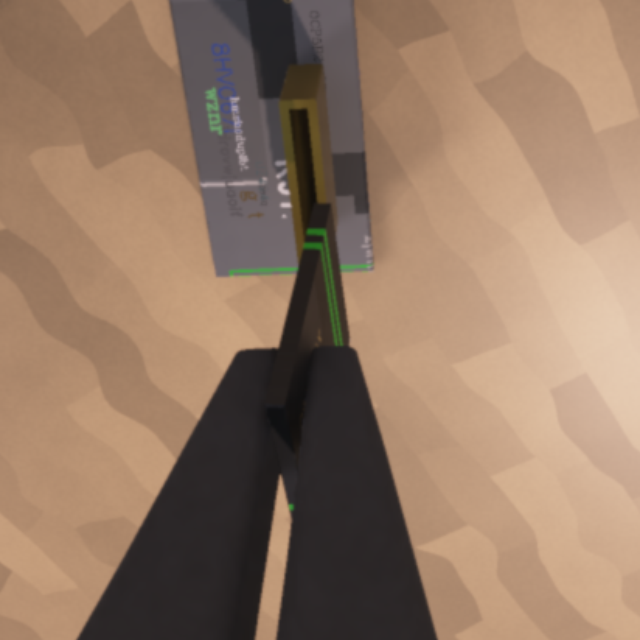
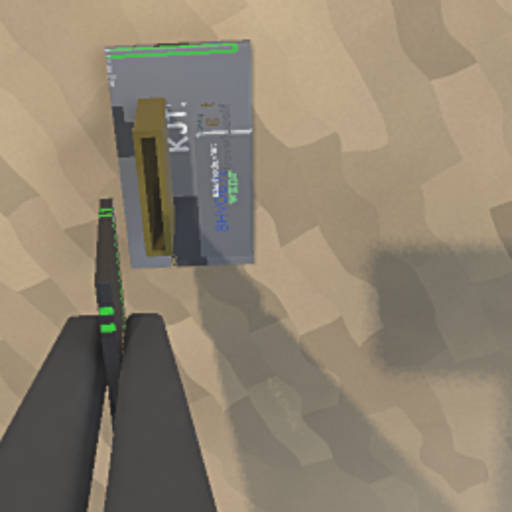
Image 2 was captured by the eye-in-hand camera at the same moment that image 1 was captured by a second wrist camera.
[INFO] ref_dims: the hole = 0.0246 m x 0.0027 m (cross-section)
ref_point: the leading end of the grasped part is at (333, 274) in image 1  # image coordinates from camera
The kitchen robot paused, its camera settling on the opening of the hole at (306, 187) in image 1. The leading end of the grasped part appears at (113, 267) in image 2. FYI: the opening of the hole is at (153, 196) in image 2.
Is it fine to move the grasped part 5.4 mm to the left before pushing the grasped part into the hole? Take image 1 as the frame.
Not yet. Tilt the grasped part's back end 3.2 deg to the right and 12.6 deg nearer to the camera, pivoting on its leading end. Then make that move, and push it straight in.
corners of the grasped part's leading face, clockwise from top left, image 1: (314, 201), (331, 202), (350, 339), (335, 338)
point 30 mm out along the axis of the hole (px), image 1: (286, 298)
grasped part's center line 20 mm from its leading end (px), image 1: (308, 393)
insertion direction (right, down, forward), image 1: [0.01, -0.55, 0.84]
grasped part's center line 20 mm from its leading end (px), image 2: (113, 323)
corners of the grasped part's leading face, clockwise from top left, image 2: (99, 198), (112, 197), (127, 330), (114, 331)
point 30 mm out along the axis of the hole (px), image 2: (144, 294)
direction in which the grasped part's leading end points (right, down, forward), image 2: [-0.09, -0.42, 0.90]
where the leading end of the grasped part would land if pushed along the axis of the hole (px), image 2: (124, 194)
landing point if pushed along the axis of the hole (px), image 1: (343, 190)

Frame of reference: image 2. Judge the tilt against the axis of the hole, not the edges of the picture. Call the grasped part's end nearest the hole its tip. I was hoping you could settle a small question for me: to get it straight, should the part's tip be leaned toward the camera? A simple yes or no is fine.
Yes

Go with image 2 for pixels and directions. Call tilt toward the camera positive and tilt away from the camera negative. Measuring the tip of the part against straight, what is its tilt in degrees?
-12.5°
